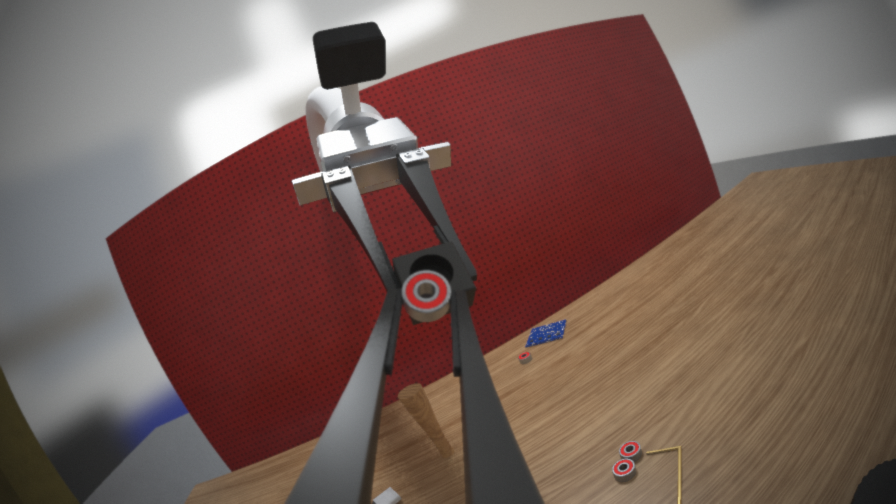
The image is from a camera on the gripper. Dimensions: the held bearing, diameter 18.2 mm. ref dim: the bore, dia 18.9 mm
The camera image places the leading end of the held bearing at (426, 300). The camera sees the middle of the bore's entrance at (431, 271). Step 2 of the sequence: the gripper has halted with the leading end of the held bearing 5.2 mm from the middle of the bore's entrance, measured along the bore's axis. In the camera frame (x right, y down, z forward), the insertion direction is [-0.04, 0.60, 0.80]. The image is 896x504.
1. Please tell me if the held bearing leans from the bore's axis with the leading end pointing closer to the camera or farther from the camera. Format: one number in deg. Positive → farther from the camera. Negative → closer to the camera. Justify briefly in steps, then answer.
If it were straight, the held bearing would be seen about 29° from end-on
It's seen about 28° from end-on
Its rear end leans 29 - 28 = 1° closer to the camera, so its leading end points farther from the camera
So: 1
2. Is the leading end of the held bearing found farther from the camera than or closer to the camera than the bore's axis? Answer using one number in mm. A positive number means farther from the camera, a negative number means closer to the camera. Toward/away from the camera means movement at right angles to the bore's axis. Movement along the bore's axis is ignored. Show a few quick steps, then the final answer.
Leading end at (426, 300), bore at (431, 271)
Gap along the axis ≈ 5.2 mm
Pushed straight in, it lands at (426, 307)
Its miss has a component of 35.3 px closer to the camera
Scale that way ≈ 2.06 px/mm
Offset = 35.3 / 2.06 = 17.1 mm
So: -17.1
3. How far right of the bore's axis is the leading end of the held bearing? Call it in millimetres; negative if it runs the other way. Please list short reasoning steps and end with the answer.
Leading end at (426, 300), bore at (431, 271)
Gap along the axis ≈ 5.2 mm
Pushed straight in, it lands at (426, 307)
Its miss has a component of 5.0 px left
Scale that way ≈ 2.41 px/mm
Offset = 5.0 / 2.41 = 2.1 mm
So: -2.1
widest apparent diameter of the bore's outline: 44 px
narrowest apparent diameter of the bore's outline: 36 px
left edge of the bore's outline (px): (409, 272)
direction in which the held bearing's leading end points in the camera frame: [-0.03, 0.58, 0.81]
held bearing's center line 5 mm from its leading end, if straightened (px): (426, 294)
